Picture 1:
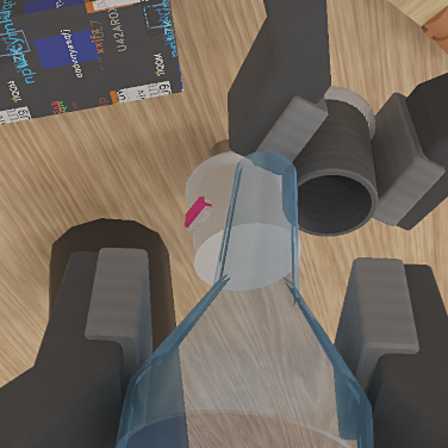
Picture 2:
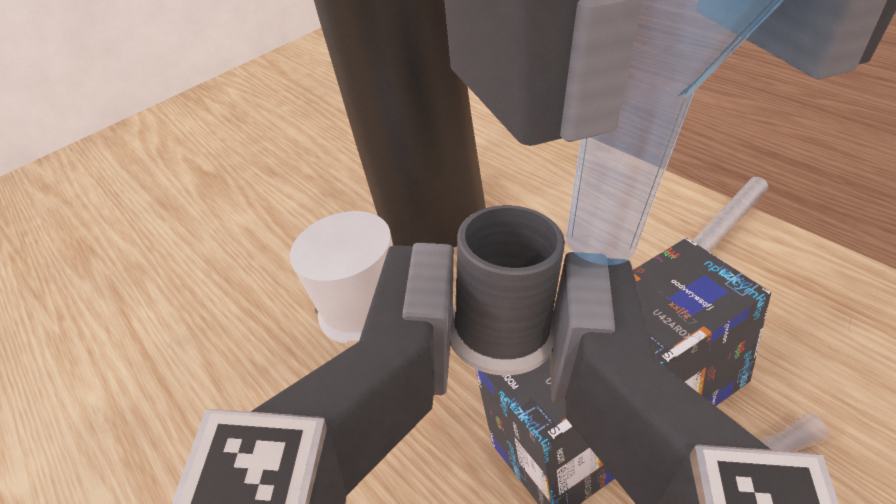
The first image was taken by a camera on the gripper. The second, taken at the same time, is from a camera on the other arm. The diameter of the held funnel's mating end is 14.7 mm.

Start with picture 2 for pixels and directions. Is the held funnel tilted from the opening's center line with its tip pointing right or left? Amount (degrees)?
left, 1.6 deg
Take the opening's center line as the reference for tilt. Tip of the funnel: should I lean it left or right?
Right.
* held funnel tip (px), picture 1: (265, 174)
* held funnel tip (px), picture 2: (600, 242)
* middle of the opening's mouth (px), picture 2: (511, 236)
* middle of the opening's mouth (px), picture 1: (329, 205)
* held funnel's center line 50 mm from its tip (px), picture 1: (247, 404)
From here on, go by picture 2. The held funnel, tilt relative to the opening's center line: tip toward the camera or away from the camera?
toward
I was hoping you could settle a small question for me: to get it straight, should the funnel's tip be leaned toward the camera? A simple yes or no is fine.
No
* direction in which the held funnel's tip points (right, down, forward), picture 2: [-0.05, 0.77, 0.64]
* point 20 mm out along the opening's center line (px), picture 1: (335, 283)
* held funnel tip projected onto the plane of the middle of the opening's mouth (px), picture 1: (265, 173)
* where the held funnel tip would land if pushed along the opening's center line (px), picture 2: (600, 244)
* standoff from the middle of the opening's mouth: 0.000 m
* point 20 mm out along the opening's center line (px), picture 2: (521, 136)
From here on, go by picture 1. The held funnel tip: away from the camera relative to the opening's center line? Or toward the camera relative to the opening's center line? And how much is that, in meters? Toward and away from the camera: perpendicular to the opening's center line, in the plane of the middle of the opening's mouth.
toward, 0.009 m
